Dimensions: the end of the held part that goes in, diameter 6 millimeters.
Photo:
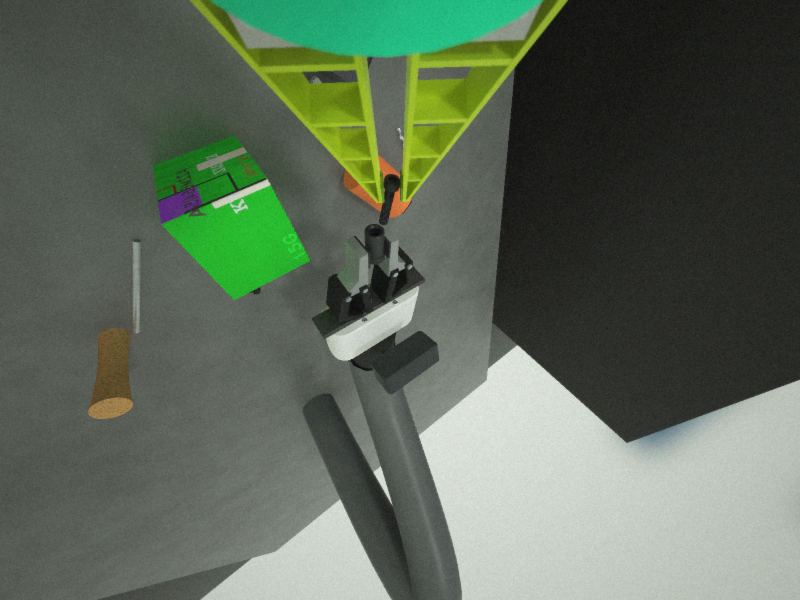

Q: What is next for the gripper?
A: Tilt the held part's rear end 7° to the left and 4° away from the viewer, pivoting on its tip. Shift the held part 5 mm to the left and 1 mm toward the viewer. Then push it straight in.
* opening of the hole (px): (374, 230)
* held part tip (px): (383, 222)
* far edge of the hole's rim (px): (374, 226)
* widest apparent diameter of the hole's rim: 11 px
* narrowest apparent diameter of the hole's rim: 8 px
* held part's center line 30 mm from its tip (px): (391, 185)
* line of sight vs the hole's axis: 45°
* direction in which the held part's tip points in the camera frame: [-0.20, 0.47, 0.86]
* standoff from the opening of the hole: 6 mm
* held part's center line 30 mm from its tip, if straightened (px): (385, 182)
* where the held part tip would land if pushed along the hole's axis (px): (382, 229)
